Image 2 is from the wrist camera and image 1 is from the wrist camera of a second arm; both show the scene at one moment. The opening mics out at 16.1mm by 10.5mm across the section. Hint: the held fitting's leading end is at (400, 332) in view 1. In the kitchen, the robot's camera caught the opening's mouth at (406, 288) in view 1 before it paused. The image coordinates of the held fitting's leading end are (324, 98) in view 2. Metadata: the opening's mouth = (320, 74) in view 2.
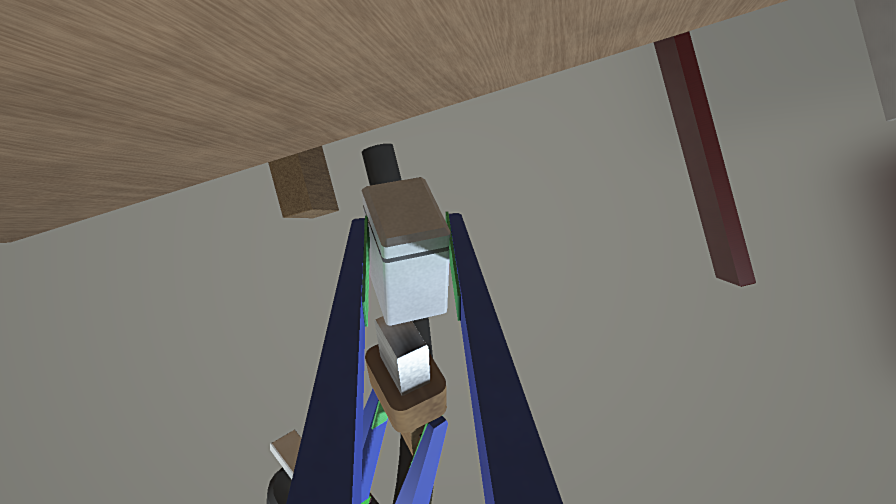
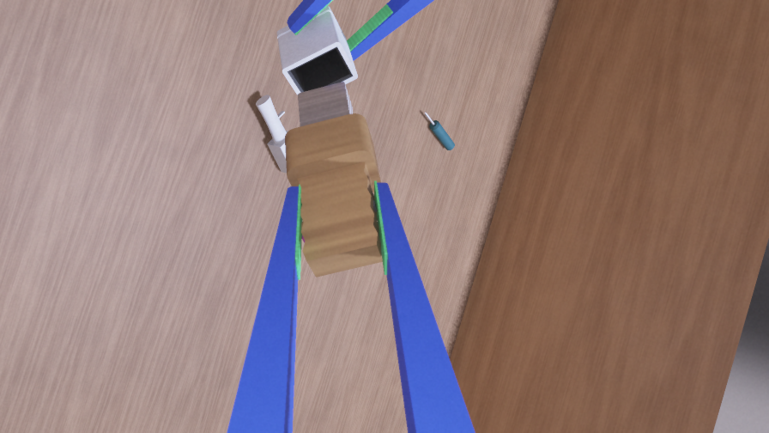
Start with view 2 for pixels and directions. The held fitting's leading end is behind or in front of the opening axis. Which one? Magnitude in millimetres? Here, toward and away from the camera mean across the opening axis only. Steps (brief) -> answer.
View 2: tip at (324, 98), opening at (320, 74)
View 1: tip at (400, 332), opening at (406, 288)
Let g be the gap along the axis, d the offset away from view 2's camera, and s the offset to the right in view 2
s ≈ -0.4 mm
In view 2 it looks 7.0 mm out along the axis: 0.53 g + 0.85 d = 7.0
In view 1 it looks 11.3 mm out along the axis: 0.68 g - 0.37 d + 0.63 s = 11.3
Solving: g = 16.0 mm, d = -1.8 mm
=> in front, 1.8 mm

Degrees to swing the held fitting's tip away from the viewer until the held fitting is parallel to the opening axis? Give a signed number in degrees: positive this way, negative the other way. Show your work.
If it were straight, the held fitting would be seen about 34° from end-on
It's seen about 40° from end-on
Its rear end leans 40 - 34 = 6° away from the viewer, so its tip points toward the viewer
=> 6

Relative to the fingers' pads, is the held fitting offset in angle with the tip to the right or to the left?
left

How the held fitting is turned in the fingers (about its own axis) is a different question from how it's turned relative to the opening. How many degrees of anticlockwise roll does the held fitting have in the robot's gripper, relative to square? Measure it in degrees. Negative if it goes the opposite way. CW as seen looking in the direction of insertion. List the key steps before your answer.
Across its tip, its midline runs from (303, 103) to (346, 92)
Square in the fingers, that would run from (302, 99) to (347, 96)
So it's rolled about 13° anticlockwise
=> 13

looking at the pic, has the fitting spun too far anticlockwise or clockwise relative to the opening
clockwise

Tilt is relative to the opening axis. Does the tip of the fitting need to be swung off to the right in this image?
No.

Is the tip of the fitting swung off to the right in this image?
Yes.
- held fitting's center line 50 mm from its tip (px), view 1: (410, 417)
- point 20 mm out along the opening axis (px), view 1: (407, 339)
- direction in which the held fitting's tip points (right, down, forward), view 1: [-0.02, -0.64, -0.77]
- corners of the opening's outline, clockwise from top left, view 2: (290, 72), (335, 49), (350, 75), (306, 96)
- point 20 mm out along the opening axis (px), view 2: (329, 110)
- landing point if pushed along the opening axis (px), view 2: (318, 69)
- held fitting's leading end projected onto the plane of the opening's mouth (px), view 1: (399, 290)

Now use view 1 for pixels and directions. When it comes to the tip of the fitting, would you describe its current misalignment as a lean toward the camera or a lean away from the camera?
Toward

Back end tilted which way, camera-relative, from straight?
Away from the camera.
